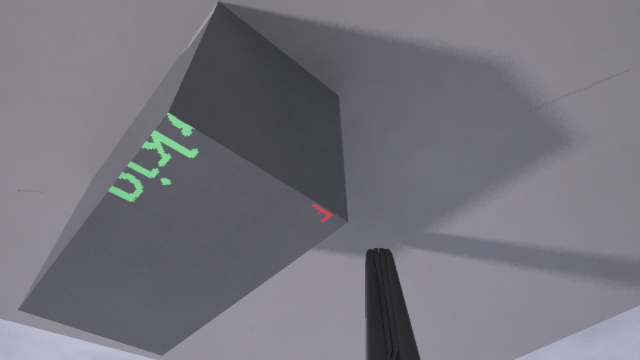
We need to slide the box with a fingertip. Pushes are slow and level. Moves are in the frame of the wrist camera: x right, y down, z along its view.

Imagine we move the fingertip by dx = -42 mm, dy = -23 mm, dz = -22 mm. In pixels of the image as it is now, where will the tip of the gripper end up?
[216, 174]

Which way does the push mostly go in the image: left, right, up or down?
left

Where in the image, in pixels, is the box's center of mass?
[187, 196]

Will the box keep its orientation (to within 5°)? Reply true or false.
true

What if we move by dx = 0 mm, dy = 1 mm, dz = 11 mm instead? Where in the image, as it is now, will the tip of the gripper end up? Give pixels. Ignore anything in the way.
[373, 251]
